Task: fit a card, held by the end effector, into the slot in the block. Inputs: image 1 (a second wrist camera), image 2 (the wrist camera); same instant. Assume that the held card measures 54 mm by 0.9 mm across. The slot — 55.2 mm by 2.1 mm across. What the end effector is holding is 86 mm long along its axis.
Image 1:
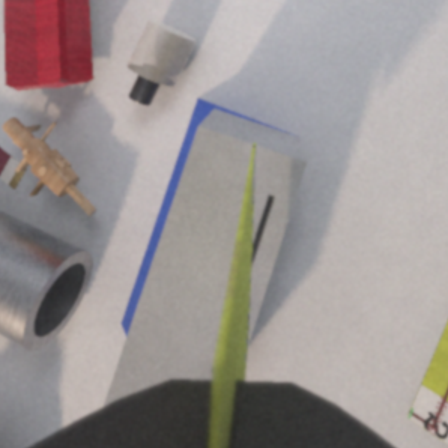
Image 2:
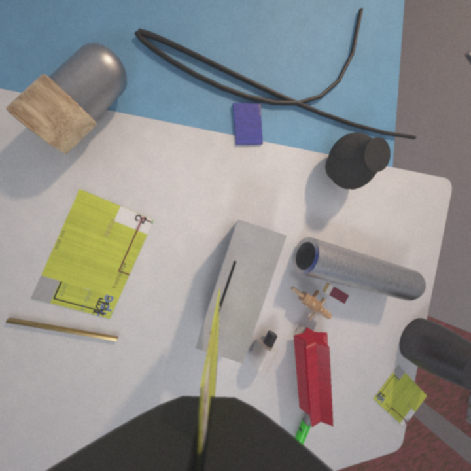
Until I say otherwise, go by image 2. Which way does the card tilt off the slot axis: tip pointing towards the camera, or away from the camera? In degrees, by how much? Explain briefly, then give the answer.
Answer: If it were straight, the card would be seen about 27° from end-on
It's seen about 25° from end-on
Its back end leans 27 - 25 = 2° towards the camera, so its tip points away from the camera
Final answer: 2° away
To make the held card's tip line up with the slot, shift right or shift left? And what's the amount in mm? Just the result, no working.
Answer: 1.0 mm right
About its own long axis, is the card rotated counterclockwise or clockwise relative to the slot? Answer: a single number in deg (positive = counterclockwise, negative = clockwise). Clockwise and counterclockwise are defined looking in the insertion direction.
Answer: 16
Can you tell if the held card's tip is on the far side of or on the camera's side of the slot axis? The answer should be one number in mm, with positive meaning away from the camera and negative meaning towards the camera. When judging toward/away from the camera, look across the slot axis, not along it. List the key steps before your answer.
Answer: Image 2: tip at (218, 329), slot at (222, 298)
Image 1: tip at (251, 237), slot at (243, 283)
Let g be the gap along the axis, d the offset away from image 2's camera, and s the offset to the right in image 2
s ≈ -1.0 mm
In image 2 it looks 20.2 mm out along the axis: 0.33 g + 0.95 d + 0.01 s = 20.2
In image 1 it looks -11.3 mm out along the axis: 0.45 g - 0.89 d + 0.02 s = -11.3
Solving: g = 10.1 mm, d = 17.8 mm
Final answer: 17.8
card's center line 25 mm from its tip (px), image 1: (245, 288)
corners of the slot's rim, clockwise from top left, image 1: (268, 195), (274, 197), (217, 373), (211, 371)
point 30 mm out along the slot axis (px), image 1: (235, 348)
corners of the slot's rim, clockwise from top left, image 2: (233, 261), (236, 261), (212, 334), (209, 333)
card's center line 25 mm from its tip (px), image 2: (215, 351)
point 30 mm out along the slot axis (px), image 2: (221, 316)
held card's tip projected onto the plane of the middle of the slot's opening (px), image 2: (218, 322)
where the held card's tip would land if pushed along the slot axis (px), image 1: (252, 223)
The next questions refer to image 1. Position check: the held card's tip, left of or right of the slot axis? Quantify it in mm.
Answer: 0.6 mm right
